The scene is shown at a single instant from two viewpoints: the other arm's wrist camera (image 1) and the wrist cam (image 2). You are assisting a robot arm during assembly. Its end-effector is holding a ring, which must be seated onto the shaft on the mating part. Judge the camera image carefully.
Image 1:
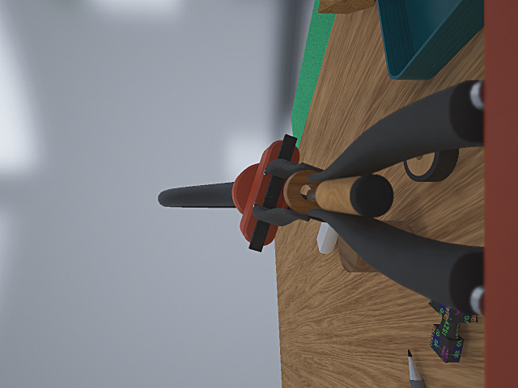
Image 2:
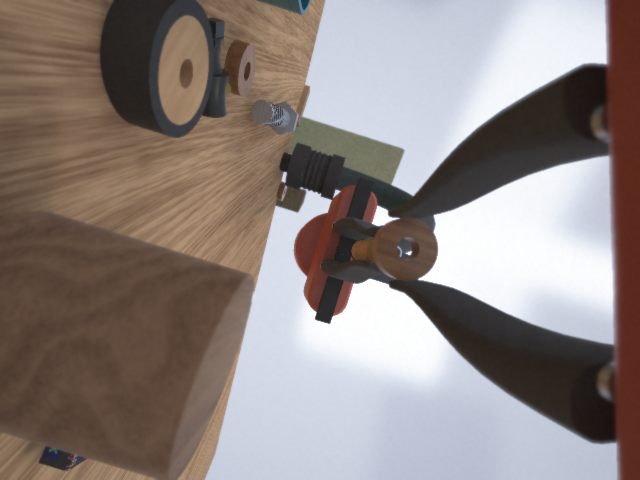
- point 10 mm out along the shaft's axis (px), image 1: (306, 195)
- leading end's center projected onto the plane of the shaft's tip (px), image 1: (312, 192)
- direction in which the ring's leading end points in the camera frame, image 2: [-0.13, 0.02, 0.99]
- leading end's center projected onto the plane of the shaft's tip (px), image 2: (396, 248)
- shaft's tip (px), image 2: (395, 252)
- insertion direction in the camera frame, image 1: [0.15, 0.00, -0.99]
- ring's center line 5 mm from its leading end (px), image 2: (405, 248)
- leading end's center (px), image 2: (401, 248)
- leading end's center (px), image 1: (308, 192)
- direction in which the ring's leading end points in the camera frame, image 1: [0.15, 0.00, -0.99]
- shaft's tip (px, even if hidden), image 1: (311, 195)
